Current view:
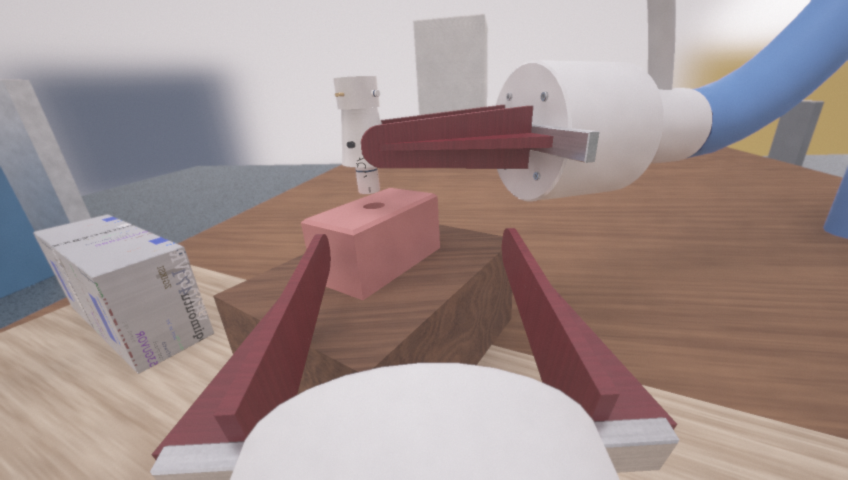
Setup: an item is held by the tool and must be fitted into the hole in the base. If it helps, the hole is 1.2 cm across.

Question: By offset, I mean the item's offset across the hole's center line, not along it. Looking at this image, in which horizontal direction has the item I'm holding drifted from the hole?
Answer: To the left.
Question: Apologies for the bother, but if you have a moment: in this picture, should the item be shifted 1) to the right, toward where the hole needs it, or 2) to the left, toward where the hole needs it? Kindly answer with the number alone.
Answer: 1
